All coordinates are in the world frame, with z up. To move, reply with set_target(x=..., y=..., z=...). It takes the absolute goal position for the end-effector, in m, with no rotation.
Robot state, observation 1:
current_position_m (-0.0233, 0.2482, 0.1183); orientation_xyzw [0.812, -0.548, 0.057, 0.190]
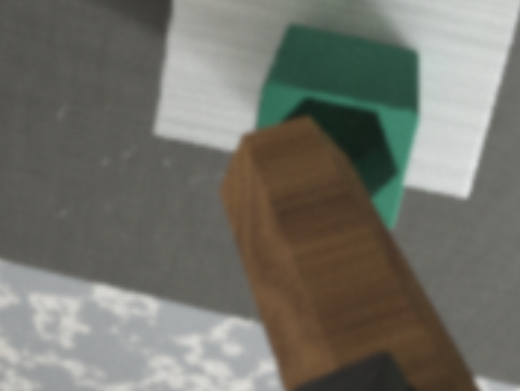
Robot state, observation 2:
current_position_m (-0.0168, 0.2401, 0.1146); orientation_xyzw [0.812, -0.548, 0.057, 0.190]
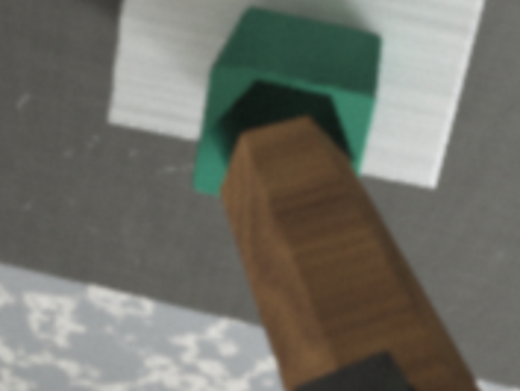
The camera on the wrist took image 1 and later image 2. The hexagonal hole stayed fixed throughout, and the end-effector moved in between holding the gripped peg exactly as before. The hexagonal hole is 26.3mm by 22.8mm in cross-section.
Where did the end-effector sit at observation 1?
(-0.0233, 0.2482, 0.1183)
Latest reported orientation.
[0.812, -0.548, 0.057, 0.190]
